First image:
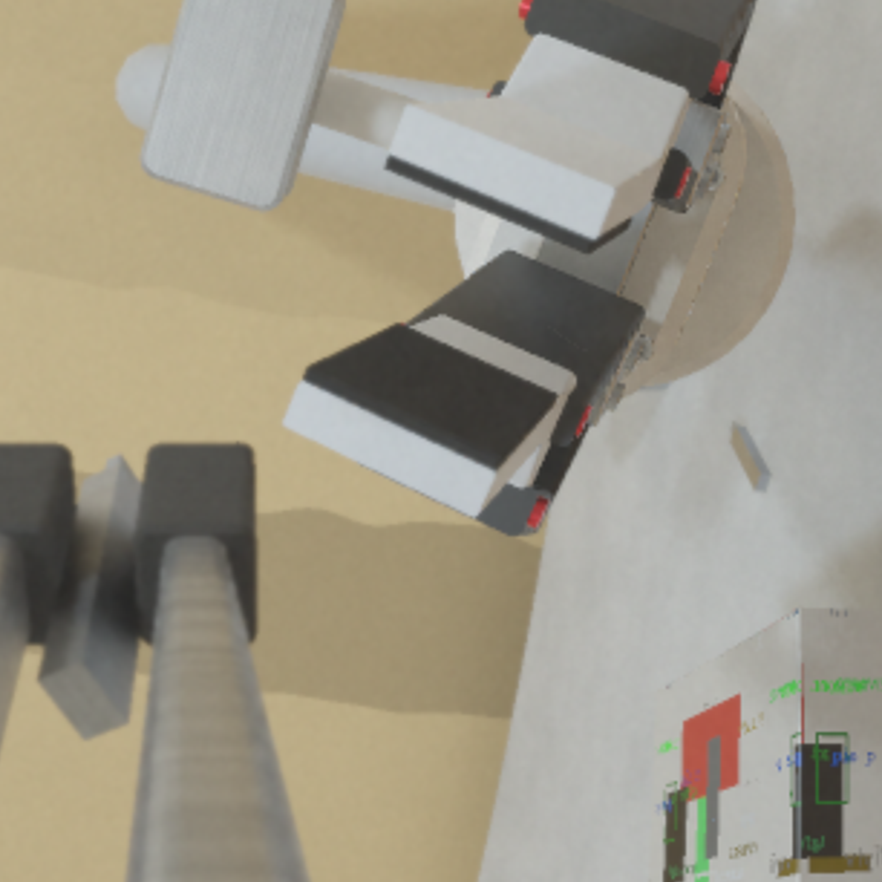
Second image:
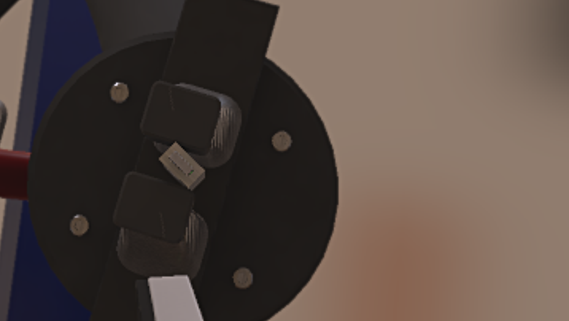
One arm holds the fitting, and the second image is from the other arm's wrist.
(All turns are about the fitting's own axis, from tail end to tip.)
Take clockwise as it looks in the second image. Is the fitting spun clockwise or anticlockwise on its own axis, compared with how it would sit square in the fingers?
clockwise
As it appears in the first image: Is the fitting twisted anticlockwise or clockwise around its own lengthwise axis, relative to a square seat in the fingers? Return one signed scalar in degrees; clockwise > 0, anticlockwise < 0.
-28
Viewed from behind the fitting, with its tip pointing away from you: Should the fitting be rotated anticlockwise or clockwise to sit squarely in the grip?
clockwise
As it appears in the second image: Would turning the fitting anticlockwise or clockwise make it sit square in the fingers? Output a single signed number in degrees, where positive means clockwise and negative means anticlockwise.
-28
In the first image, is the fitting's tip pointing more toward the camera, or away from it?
away
